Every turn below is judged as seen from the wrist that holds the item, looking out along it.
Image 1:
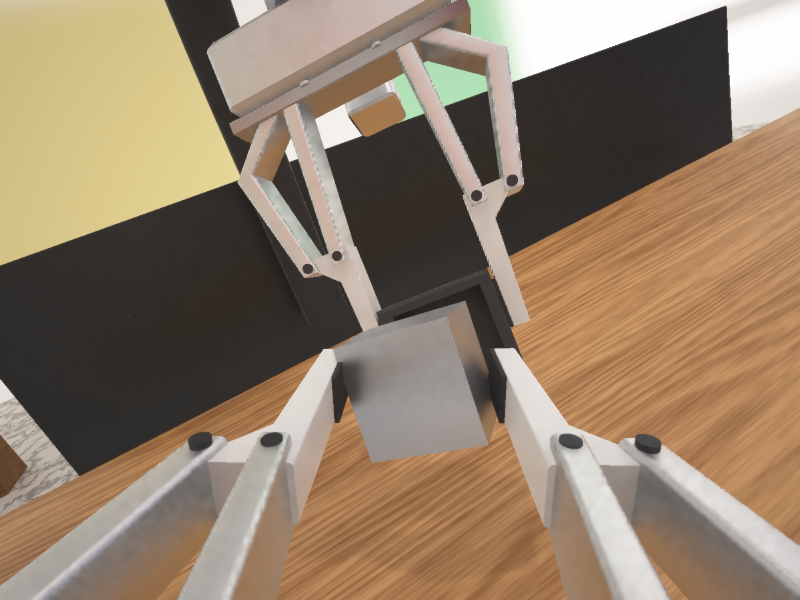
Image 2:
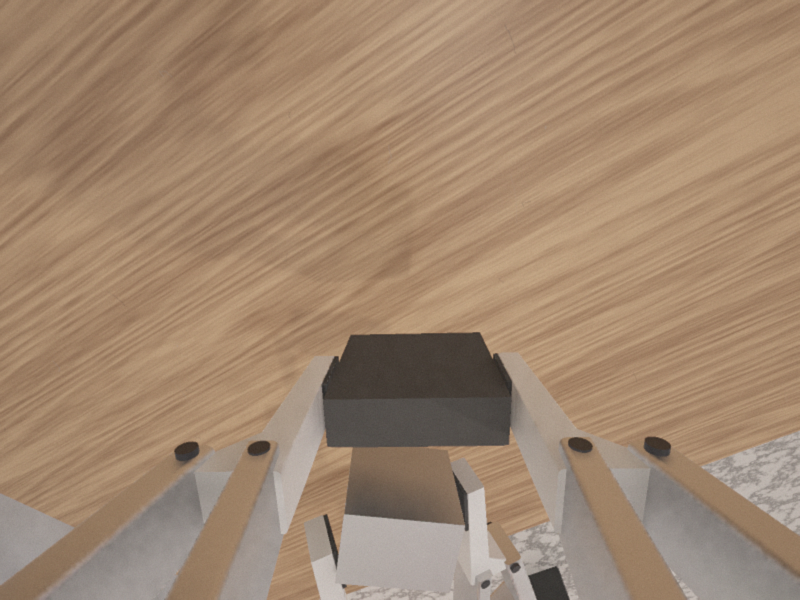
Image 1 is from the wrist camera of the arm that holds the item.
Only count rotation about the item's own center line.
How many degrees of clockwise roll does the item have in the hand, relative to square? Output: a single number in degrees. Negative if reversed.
-19
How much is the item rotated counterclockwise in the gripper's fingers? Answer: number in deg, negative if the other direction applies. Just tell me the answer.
19
